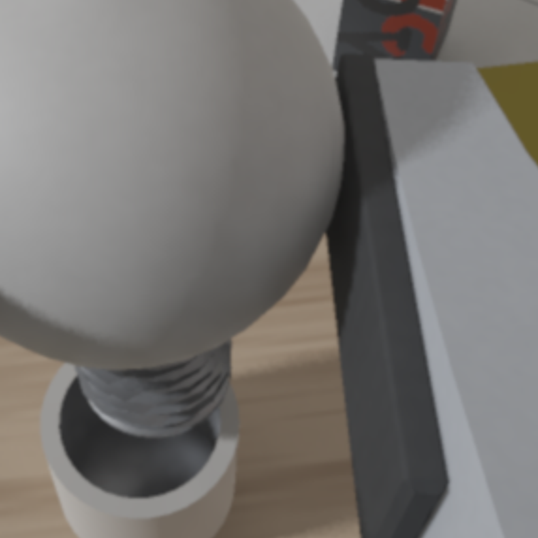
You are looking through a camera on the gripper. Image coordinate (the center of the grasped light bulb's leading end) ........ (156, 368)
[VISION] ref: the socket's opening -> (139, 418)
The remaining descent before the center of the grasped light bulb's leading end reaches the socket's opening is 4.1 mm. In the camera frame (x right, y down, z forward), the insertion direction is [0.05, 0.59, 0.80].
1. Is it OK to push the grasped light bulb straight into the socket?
Not yet. Tilt the grasped light bulb's tail end 2 degrees right and 2 degrees towards the camera, pivoting on its leading end. Move the grasped light bulb 1.9 mm left and 2.7 mm towards the camera. Then slide it straight in.

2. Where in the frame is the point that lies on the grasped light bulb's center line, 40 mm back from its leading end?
(102, 49)

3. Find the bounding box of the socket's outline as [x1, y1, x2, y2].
[58, 345, 220, 498]

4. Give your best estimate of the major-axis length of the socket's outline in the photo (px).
162 px

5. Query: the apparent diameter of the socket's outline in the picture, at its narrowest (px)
152 px

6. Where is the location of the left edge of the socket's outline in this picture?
(58, 426)

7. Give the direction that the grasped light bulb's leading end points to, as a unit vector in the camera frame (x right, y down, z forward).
[0.10, 0.62, 0.78]

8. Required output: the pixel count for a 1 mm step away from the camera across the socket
10.3

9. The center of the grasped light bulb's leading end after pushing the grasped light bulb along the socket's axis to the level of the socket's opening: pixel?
(157, 388)
